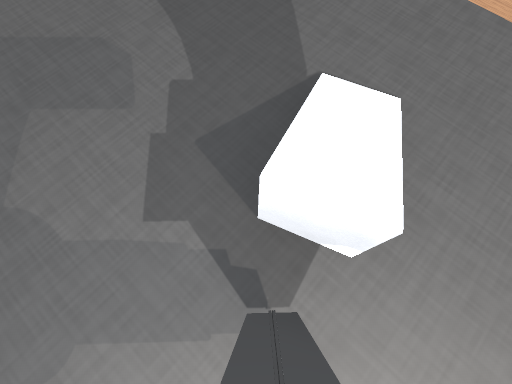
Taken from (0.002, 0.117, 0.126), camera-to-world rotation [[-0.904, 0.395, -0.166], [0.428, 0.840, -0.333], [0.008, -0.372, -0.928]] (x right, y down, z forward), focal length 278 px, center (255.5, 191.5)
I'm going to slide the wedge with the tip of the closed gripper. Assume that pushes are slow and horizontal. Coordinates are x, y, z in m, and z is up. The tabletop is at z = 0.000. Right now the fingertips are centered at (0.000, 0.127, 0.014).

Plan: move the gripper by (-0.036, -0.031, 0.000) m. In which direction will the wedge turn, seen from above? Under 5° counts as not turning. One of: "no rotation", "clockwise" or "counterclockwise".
no rotation
